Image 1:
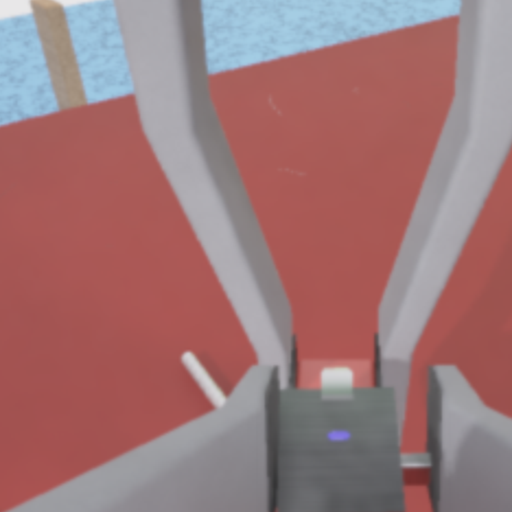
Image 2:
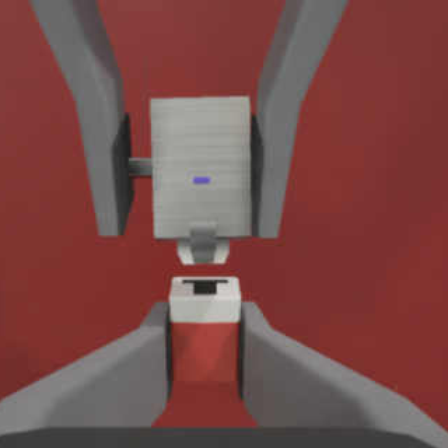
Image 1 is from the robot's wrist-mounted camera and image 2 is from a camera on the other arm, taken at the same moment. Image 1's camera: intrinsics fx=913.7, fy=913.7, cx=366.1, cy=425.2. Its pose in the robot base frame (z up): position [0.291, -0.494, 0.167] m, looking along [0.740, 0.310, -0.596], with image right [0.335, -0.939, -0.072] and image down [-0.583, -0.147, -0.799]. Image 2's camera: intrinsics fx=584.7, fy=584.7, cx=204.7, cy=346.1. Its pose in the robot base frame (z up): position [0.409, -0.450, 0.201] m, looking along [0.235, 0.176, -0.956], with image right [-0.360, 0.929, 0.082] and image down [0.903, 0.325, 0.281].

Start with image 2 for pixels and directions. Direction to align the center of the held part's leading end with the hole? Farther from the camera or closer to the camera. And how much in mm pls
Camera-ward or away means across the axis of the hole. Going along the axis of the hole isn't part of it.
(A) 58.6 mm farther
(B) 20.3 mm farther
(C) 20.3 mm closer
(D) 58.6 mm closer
B
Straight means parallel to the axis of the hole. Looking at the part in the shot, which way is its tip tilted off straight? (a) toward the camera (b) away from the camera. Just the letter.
a
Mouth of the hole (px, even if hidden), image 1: (335, 444)
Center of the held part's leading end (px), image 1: (336, 385)
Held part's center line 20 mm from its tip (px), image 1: (339, 464)
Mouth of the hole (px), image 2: (205, 286)
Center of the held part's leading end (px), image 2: (203, 263)
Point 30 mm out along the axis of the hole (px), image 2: (205, 170)
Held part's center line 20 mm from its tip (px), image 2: (201, 172)
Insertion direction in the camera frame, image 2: [0.00, 0.91, 0.41]
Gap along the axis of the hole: 12.3 mm
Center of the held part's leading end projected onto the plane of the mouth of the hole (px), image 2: (203, 314)
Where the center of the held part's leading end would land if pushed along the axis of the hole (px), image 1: (336, 358)
